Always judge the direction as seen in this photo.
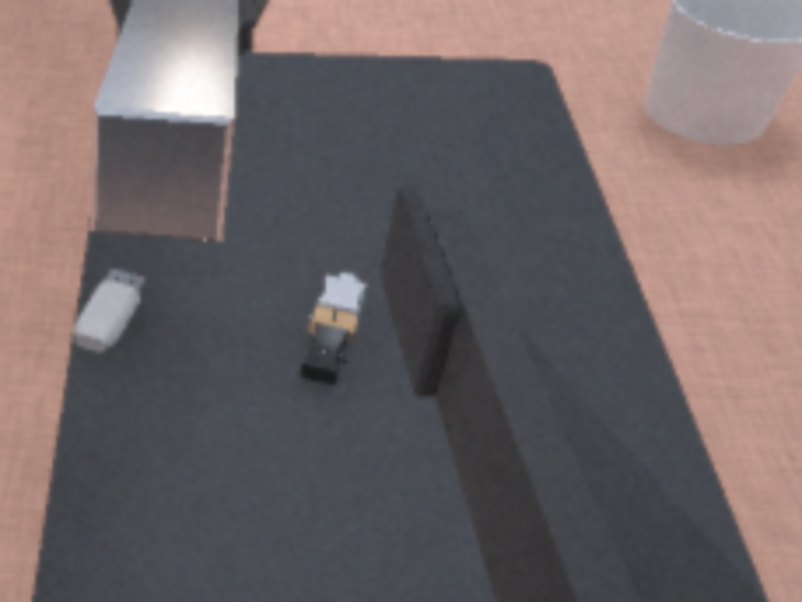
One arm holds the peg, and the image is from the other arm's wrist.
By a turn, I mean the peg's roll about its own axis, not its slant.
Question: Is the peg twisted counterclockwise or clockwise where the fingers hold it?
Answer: clockwise
